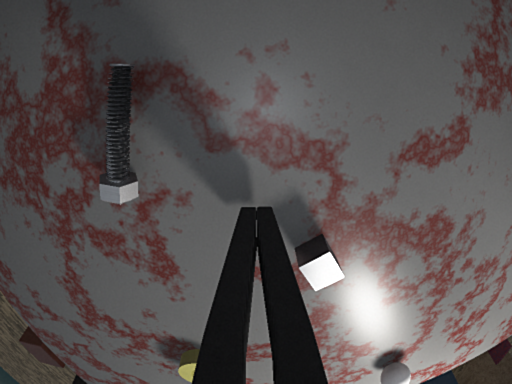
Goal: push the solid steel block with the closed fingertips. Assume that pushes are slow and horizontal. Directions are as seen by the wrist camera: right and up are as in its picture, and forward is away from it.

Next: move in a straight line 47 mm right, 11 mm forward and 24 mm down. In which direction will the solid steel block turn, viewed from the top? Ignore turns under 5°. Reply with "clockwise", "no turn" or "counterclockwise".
clockwise
